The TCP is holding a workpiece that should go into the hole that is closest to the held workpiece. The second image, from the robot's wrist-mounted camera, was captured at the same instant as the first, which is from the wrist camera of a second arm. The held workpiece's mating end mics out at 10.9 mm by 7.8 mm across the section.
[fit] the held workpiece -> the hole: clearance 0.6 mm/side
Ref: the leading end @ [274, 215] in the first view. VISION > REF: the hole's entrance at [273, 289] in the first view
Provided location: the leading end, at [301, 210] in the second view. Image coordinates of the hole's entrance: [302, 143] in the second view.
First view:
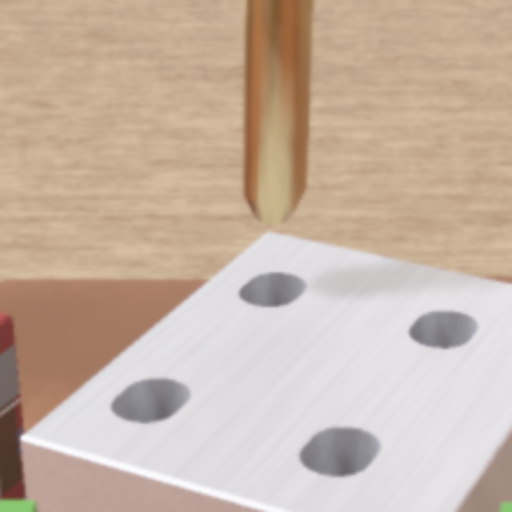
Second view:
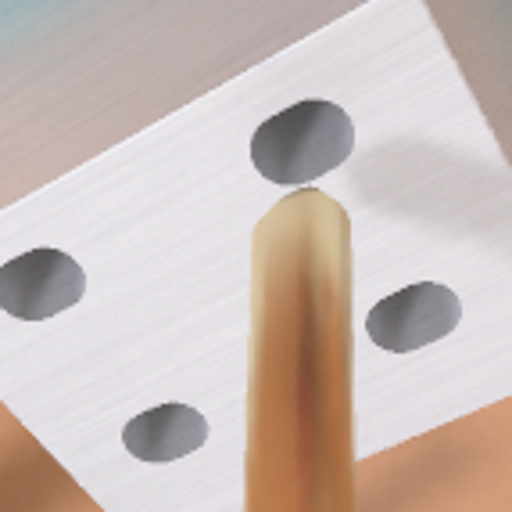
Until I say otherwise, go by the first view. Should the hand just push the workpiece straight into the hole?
Yes. It's lined up and straight, so slide it straight in.

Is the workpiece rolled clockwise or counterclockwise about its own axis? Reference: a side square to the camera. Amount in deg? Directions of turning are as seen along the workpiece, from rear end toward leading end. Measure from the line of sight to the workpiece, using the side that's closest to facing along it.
25° clockwise

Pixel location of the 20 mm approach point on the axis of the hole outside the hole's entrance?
[276, 157]

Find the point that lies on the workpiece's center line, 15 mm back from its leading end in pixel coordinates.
[276, 111]

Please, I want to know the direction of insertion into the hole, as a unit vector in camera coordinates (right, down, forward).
[-0.01, 0.79, 0.61]

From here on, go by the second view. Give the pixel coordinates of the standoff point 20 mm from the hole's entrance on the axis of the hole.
[301, 261]

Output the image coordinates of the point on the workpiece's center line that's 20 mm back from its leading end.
[300, 337]

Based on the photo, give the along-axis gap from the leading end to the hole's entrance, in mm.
11.5

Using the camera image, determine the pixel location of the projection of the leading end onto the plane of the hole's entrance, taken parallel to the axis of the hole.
[301, 144]

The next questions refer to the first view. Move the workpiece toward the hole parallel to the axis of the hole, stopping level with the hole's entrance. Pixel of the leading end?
[272, 289]
